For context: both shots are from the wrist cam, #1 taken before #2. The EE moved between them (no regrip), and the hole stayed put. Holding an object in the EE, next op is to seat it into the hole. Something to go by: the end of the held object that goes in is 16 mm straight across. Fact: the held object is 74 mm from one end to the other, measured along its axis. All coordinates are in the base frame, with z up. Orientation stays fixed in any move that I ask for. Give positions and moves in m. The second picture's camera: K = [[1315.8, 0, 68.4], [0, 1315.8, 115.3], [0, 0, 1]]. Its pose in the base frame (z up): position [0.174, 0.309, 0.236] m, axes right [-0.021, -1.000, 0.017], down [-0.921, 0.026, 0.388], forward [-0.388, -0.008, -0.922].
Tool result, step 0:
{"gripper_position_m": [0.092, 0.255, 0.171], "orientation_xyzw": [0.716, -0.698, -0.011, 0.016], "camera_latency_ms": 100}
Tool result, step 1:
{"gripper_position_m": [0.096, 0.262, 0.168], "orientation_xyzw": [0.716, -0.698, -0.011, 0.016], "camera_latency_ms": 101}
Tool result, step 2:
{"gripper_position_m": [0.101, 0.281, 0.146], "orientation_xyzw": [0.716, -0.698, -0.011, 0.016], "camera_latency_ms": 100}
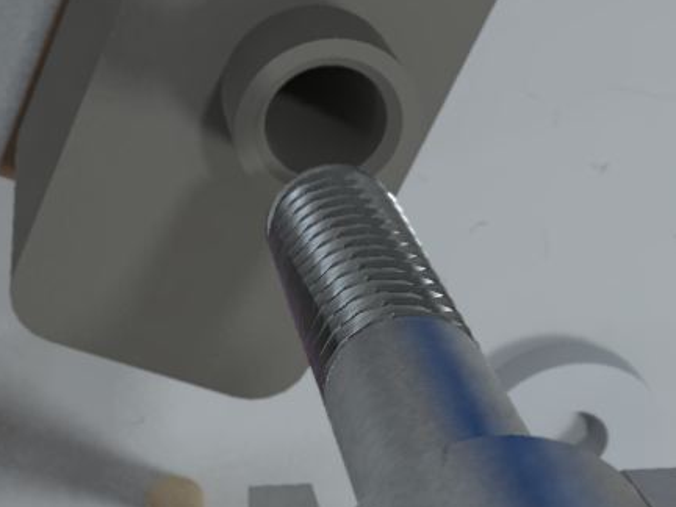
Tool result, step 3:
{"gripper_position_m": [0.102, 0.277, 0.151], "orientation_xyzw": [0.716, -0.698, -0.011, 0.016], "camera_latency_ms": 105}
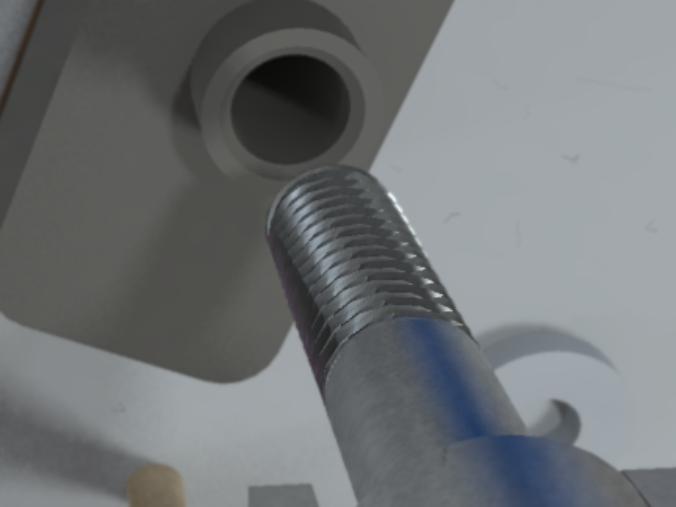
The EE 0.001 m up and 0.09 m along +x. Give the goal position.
[0.192, 0.277, 0.152]
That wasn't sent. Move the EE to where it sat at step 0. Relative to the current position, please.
[-0.010, -0.022, 0.020]
